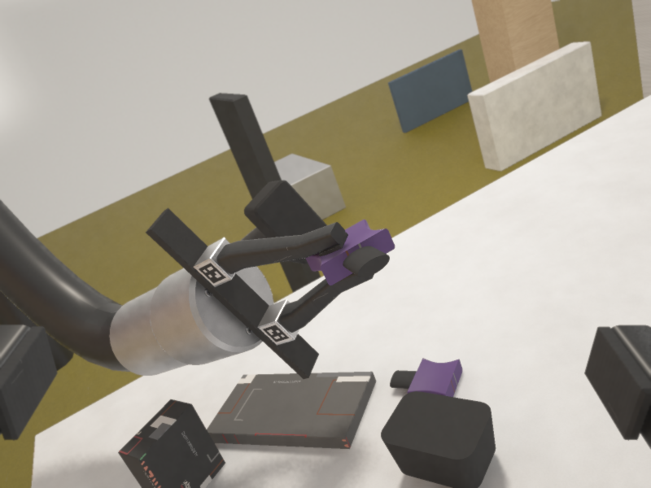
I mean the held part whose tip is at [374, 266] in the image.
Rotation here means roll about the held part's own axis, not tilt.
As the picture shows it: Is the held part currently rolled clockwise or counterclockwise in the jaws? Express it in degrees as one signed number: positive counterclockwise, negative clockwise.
-16.2

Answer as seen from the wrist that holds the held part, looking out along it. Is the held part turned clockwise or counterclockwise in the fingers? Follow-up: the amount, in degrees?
Counterclockwise, 16.2°
